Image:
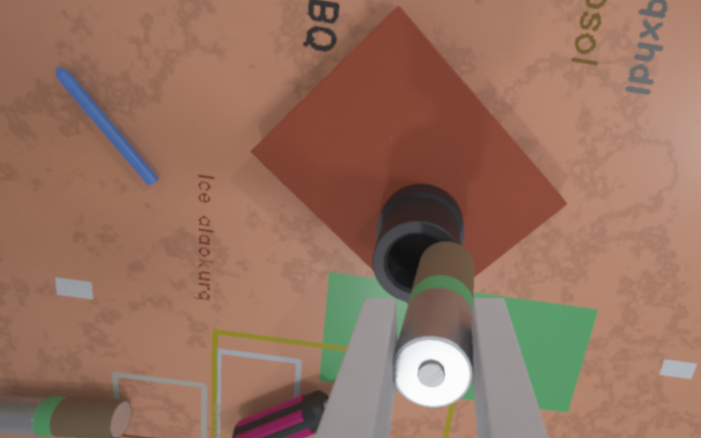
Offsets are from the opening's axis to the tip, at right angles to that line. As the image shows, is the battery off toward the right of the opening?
Yes

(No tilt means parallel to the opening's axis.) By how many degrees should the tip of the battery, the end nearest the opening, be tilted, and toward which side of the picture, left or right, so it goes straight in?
4.0° to the left

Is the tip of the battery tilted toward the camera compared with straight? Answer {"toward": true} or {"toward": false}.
{"toward": false}

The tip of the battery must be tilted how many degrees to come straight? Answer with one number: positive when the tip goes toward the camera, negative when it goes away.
+2.5°

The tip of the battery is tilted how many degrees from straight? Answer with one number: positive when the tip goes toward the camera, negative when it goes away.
-2.5°
